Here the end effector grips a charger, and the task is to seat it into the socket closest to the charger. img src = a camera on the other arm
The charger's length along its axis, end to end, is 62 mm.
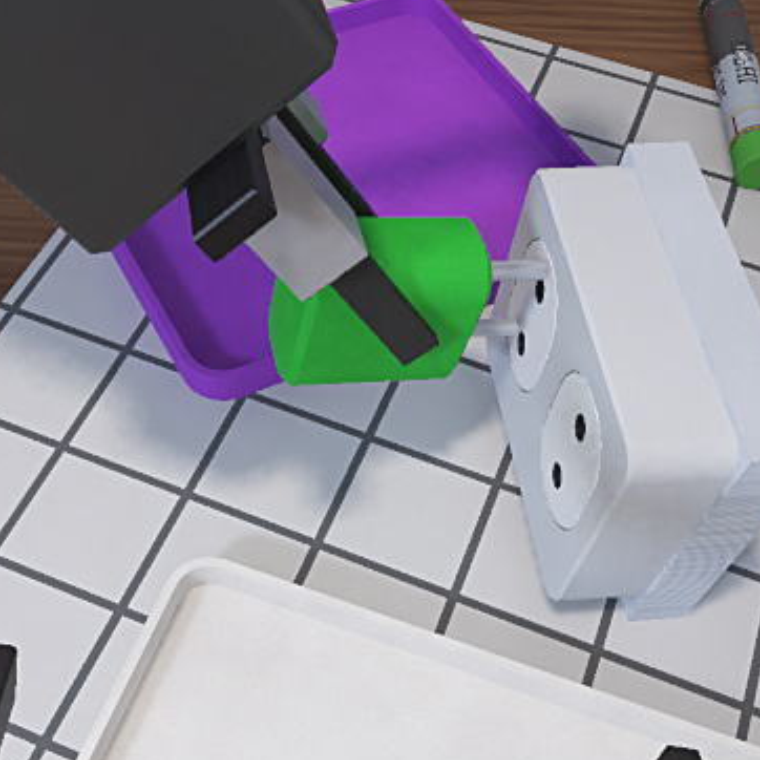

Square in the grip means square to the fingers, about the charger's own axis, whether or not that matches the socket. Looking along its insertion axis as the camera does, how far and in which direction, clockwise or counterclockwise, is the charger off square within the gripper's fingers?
It's 9° clockwise off square in the fingers.
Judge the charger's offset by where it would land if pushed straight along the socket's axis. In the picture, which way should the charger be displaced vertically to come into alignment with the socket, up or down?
Down
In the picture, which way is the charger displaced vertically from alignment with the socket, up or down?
Up
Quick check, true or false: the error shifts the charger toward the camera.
True
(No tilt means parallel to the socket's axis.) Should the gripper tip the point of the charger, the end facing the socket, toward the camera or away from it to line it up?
Toward the camera
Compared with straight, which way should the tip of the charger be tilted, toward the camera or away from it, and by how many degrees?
Toward the camera, 11°
